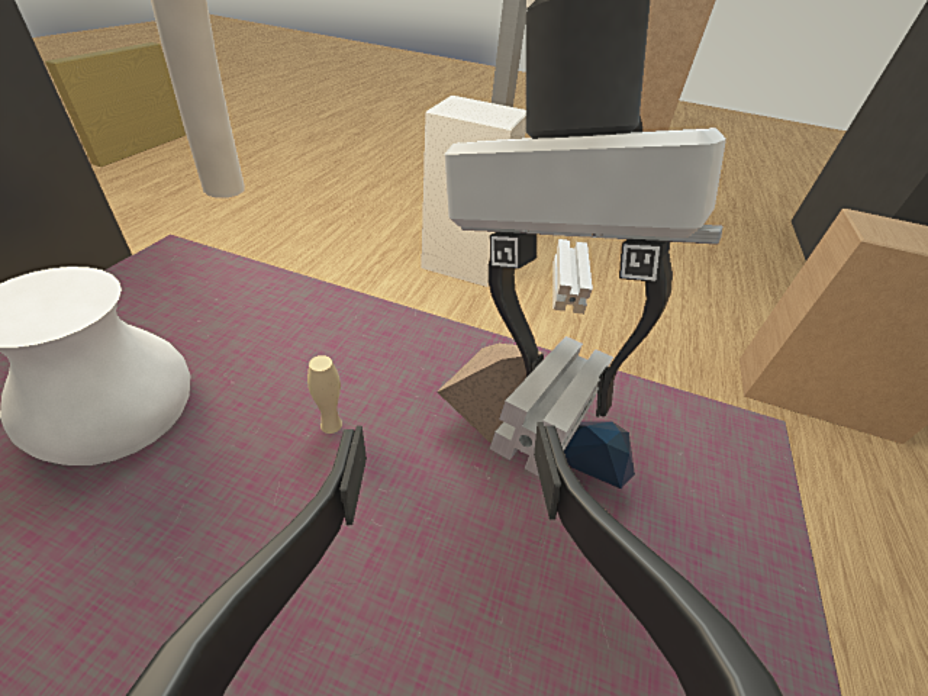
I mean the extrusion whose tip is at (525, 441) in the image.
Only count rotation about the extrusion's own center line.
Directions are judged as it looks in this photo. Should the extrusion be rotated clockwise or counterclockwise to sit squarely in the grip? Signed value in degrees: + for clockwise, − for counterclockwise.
-16

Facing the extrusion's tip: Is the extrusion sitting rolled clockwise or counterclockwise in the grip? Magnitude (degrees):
clockwise, 16°

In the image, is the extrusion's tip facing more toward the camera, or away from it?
toward

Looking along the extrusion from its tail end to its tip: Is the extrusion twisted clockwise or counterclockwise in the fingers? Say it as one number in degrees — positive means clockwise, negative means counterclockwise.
-16
